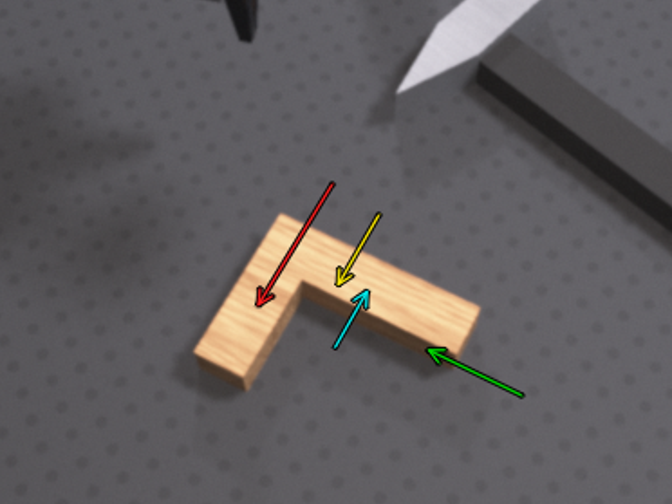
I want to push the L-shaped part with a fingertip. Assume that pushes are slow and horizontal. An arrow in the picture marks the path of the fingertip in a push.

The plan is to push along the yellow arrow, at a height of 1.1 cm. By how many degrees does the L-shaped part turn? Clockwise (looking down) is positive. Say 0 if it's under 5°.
0
